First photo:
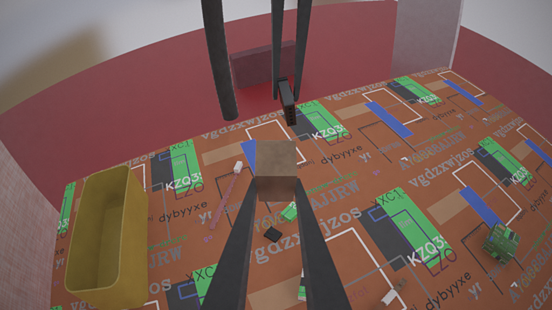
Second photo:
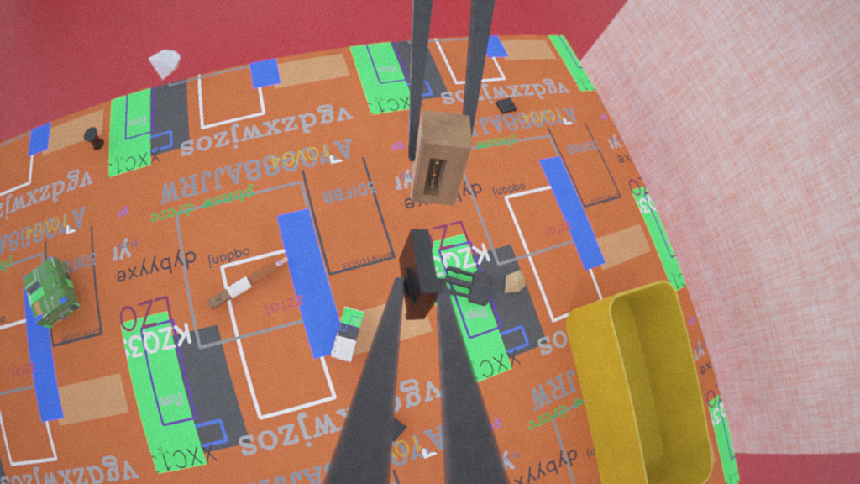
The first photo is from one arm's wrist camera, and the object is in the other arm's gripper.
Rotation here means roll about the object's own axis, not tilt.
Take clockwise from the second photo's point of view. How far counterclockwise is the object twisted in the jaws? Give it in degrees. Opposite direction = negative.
-14

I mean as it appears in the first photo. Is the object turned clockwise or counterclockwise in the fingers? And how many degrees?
Counterclockwise, 14°

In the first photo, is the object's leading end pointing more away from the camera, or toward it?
Toward

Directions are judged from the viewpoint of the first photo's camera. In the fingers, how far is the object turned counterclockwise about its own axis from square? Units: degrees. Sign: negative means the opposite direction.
14
